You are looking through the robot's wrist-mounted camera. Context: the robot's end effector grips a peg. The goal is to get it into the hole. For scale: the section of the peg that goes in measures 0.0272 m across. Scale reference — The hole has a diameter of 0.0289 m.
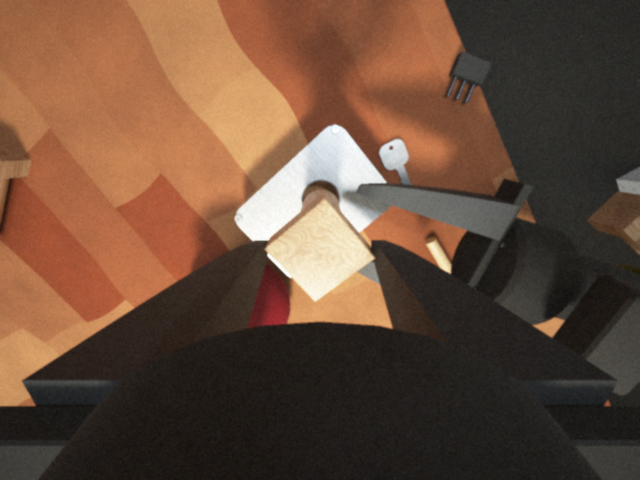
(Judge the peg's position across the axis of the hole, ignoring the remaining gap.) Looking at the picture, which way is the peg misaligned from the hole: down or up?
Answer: Down
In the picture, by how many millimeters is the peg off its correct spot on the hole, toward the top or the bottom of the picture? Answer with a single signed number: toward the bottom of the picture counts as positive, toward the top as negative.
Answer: +3.1 mm
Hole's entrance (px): (320, 199)
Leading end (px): (321, 208)
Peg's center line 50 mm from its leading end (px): (320, 227)
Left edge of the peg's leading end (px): (302, 208)
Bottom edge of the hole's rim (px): (320, 217)
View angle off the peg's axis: 12°
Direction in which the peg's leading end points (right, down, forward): [0.01, -0.32, 0.95]
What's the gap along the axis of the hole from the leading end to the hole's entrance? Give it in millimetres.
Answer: Can't tell exactly when looking along the axis: roughly 16 to 39 mm. A side view would settle it.
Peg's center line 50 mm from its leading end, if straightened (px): (321, 227)
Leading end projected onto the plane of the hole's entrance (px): (320, 203)
